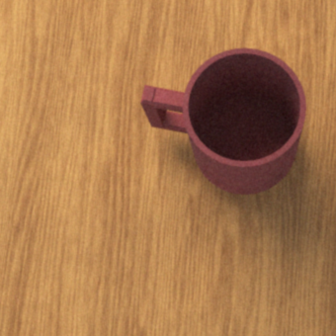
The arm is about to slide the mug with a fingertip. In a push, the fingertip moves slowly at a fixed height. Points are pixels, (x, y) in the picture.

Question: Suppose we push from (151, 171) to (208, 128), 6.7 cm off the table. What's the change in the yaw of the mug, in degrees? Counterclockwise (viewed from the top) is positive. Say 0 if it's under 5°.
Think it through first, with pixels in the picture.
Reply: In the picture, it goes mostly right.
The center of mass is at (235, 127). Projected to the push's height, it's at (234, 114).
The push's line passes through the center of mass.
Pushing right, through the center of mass, slides it with almost no turn.
Answer: 0
